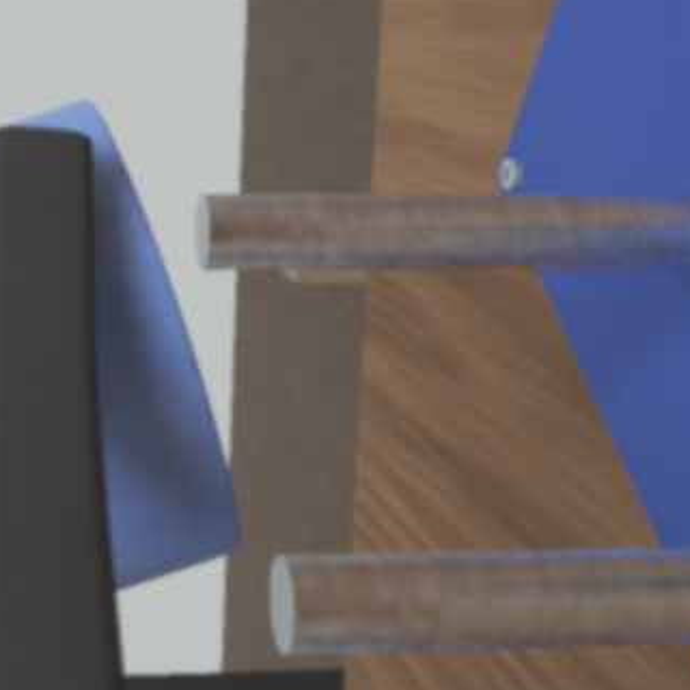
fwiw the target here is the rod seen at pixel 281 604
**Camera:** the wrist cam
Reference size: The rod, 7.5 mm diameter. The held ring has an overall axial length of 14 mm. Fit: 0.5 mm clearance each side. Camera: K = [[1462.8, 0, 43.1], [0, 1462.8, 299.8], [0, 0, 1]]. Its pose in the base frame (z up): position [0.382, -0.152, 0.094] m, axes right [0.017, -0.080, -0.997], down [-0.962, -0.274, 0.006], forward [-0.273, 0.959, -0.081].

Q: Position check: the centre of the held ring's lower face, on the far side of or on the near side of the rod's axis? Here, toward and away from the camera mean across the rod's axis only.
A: far side
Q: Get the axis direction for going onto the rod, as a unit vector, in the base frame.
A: [0.00, 0.00, -1.00]
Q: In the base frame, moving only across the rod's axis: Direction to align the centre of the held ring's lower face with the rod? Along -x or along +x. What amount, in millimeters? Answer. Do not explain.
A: -x, 18 mm
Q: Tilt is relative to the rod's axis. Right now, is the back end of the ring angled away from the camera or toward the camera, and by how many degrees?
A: Away from the camera, 5.5 degrees
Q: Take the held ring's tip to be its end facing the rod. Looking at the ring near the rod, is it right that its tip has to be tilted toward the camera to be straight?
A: No
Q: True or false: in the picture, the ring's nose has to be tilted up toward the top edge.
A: False
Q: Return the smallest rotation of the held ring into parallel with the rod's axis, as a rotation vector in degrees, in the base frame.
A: [-2, 18, 0]
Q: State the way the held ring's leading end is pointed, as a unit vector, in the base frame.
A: [0.31, 0.03, -0.95]
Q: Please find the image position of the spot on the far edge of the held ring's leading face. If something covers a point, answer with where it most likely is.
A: (144, 337)
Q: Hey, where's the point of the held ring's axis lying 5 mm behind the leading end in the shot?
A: (101, 343)
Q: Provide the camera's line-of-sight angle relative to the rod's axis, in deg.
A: 76.4 degrees
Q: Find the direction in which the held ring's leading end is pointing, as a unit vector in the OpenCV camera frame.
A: [0.95, -0.32, 0.02]
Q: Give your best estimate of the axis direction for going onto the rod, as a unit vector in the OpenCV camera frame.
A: [1.00, -0.01, 0.08]
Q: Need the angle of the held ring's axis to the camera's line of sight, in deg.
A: 84.8 degrees
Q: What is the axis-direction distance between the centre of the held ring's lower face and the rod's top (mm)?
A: 8 mm
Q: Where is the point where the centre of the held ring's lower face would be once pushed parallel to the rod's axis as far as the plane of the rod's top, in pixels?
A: (254, 323)
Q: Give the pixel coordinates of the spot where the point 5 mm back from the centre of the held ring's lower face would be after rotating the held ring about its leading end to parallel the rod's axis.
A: (98, 324)
